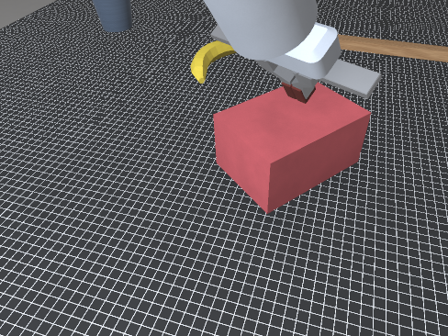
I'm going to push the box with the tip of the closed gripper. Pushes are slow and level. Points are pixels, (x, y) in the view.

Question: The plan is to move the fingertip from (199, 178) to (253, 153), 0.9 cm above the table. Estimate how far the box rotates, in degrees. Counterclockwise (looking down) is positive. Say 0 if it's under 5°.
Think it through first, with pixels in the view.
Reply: In the view, it goes mostly right.
The center of mass is at (289, 139). Projected to the push's height, it's at (287, 155).
The push's line passes above the center of mass.
Pushing right, above the center of mass, turns it clockwise.
Answer: -11
